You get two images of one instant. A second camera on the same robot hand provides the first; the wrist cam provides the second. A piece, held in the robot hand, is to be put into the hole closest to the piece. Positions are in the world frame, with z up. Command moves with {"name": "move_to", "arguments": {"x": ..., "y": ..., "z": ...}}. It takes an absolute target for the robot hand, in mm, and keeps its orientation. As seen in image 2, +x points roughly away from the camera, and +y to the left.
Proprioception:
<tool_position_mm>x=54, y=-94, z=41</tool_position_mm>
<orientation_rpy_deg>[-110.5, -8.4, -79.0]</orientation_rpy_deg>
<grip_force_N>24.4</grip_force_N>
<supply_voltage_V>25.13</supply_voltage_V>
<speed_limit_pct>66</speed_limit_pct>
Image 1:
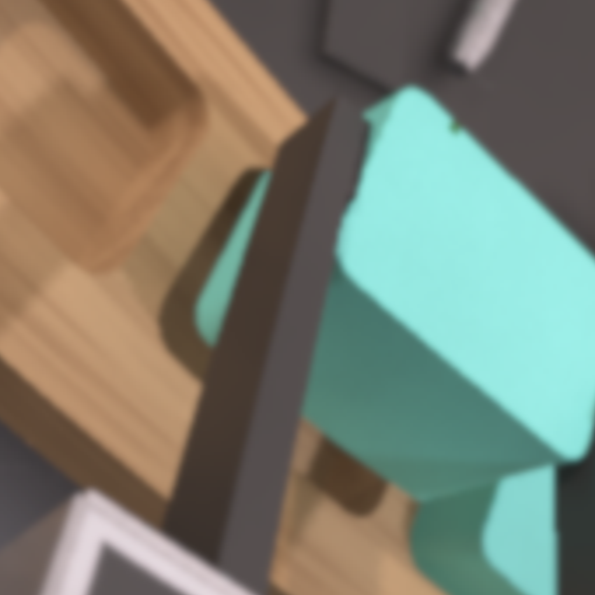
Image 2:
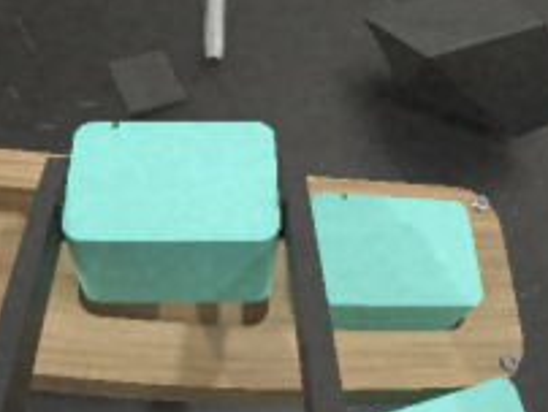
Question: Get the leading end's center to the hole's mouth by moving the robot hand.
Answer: {"name": "move_to", "arguments": {"x": 54, "y": -94, "z": 33}}

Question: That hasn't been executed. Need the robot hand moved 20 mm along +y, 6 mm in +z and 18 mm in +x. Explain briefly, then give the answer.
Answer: Now at x=54, y=-94, z=41
Move by x=18, y=20, z=6
x: 54 + 18 = 72
y: -94 + 20 = -74
z: 41 + 6 = 47
Answer: {"name": "move_to", "arguments": {"x": 72, "y": -74, "z": 47}}
